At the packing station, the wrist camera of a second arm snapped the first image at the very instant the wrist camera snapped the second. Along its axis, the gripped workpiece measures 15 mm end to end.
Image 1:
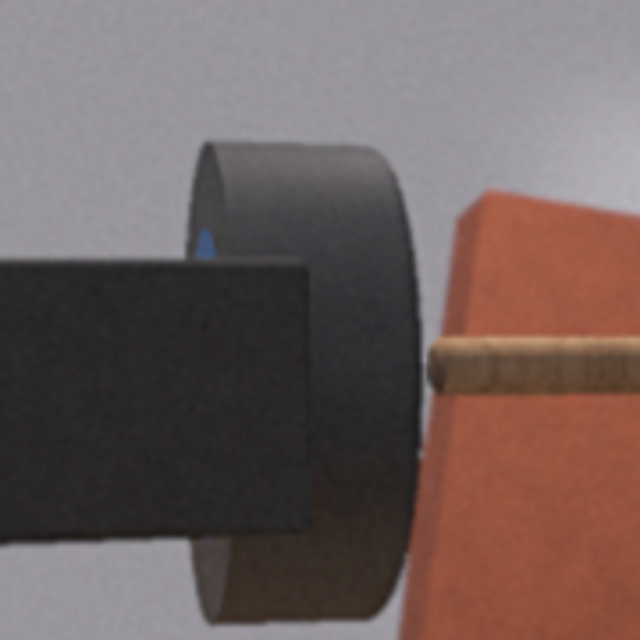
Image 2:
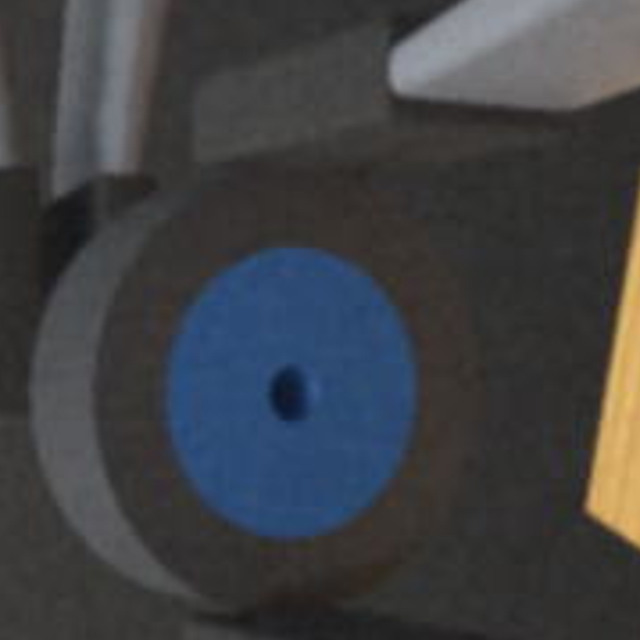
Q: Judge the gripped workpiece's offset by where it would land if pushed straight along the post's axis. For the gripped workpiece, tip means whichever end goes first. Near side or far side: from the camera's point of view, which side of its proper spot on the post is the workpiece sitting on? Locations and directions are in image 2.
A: Far side
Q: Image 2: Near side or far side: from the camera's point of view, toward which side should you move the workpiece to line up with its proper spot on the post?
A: Near side
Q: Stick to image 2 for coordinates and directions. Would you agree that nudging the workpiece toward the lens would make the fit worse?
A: No
